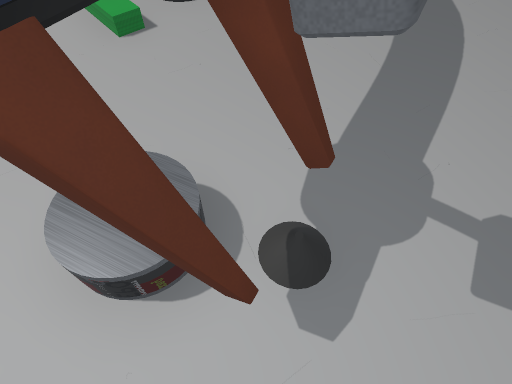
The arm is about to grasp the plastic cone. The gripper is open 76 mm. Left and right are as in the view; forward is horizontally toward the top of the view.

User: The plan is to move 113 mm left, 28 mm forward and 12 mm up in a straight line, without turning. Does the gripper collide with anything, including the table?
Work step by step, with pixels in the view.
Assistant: Path of the gripper's tip: (287, 220) to (59, 157)
Height above the table: 55 mm to 68 mm
Nothing is in the way.
Answer: No.
